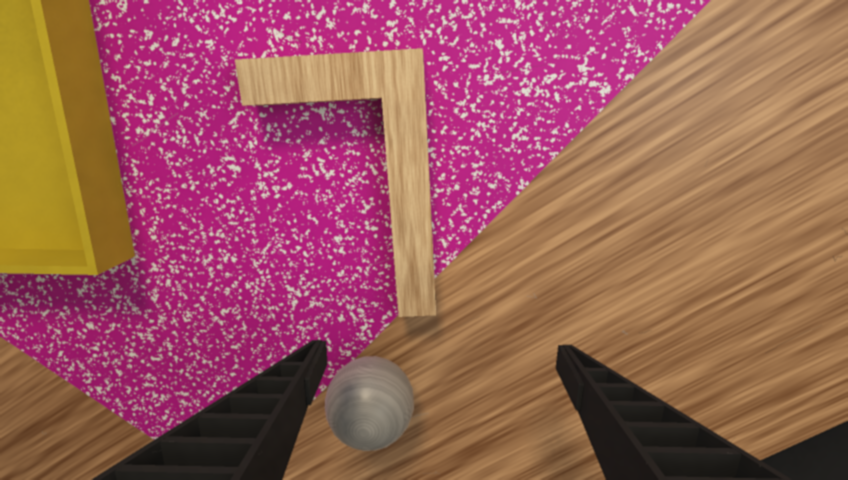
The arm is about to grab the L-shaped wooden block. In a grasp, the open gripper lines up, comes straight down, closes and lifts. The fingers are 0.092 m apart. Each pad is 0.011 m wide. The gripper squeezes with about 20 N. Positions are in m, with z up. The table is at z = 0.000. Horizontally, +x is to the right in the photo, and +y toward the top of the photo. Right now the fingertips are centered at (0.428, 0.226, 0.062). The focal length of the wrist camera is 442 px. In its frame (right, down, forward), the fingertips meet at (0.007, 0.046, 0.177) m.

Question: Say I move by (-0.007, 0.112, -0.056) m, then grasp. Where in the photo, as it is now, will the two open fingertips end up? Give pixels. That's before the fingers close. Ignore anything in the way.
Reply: (324, 66) and (528, 69)

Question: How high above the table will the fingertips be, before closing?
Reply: 0.006 m

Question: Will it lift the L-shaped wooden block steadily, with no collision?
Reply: No.

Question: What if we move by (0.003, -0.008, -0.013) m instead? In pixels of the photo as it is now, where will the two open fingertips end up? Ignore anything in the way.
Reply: (342, 353) and (553, 357)

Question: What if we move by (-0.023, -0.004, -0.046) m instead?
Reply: (302, 311) and (484, 314)

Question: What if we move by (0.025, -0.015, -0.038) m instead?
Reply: (395, 338) and (582, 342)

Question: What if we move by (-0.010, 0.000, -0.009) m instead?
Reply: (309, 340) and (527, 344)

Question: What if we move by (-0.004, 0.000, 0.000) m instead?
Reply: (317, 351) and (546, 356)

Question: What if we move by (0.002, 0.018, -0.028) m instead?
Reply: (343, 284) and (547, 288)

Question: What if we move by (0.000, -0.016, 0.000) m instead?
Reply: (329, 385) and (553, 390)
